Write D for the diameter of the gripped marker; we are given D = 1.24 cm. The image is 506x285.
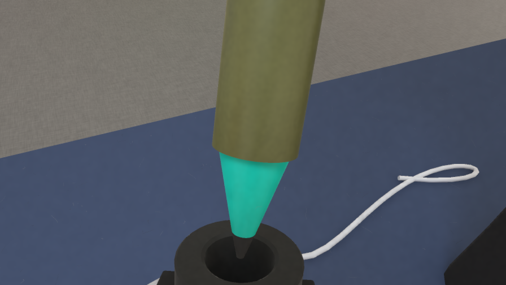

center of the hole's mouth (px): [240, 254]
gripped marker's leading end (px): [240, 256]
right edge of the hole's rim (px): [275, 256]
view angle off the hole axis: 52°
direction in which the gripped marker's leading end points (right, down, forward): [-0.13, 0.96, 0.26]
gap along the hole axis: 5 mm
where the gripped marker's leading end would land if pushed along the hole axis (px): [238, 283]
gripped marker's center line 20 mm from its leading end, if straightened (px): [249, 135]
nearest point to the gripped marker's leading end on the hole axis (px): [242, 229]

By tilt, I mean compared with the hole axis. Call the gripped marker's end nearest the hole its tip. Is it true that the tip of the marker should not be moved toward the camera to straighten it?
Yes

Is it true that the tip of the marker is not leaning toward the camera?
No

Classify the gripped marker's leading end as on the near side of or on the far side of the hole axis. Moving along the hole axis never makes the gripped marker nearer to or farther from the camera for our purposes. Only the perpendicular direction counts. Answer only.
near side

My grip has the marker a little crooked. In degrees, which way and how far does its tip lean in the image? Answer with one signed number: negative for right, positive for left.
3°
